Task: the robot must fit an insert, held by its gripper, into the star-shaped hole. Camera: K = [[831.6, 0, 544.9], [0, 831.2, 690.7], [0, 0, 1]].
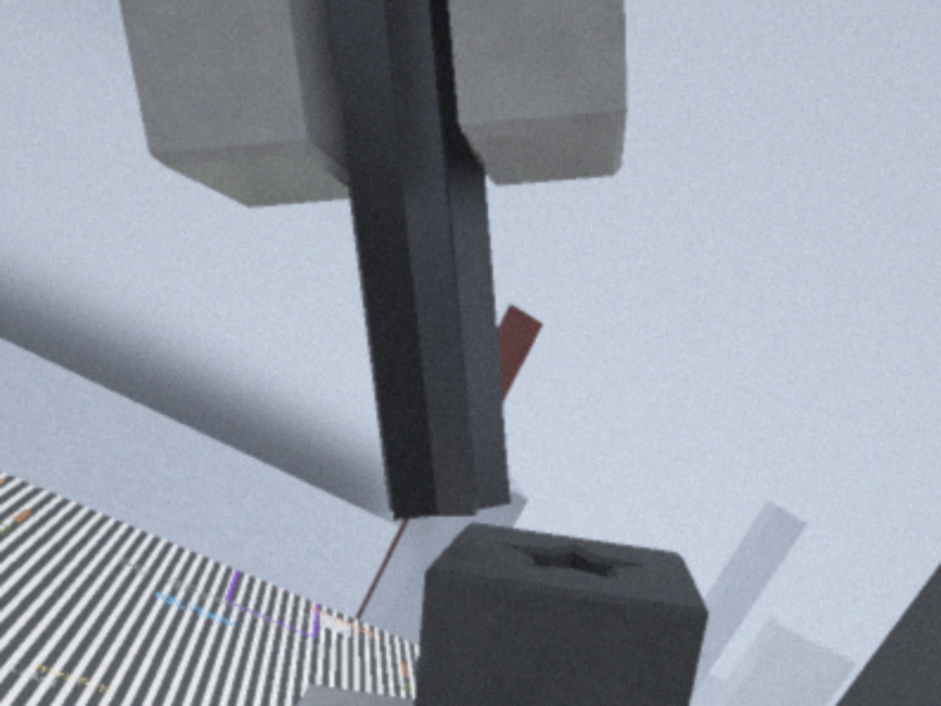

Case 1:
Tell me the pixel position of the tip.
[445, 510]

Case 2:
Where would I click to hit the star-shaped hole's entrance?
[571, 559]

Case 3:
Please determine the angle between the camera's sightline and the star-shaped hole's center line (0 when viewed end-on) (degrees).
78

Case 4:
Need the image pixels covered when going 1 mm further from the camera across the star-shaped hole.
3.4

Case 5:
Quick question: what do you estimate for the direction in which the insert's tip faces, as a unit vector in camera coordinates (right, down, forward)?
[0.06, 0.94, 0.35]

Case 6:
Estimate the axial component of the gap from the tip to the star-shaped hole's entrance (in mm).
2

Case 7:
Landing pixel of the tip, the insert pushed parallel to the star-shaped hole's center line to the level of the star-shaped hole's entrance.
[442, 546]

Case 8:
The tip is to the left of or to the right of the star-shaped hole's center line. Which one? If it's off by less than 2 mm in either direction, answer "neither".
Left

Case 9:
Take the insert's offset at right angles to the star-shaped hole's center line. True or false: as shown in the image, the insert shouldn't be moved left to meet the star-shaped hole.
True

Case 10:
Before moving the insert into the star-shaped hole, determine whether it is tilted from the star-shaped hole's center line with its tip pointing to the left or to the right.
Right

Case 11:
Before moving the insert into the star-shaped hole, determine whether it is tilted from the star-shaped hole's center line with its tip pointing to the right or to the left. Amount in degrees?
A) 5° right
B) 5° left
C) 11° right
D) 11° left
C

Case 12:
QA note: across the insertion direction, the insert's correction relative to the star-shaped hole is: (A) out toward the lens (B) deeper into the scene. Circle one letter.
B

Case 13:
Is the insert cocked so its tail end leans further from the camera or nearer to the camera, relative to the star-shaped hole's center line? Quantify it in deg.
1° further
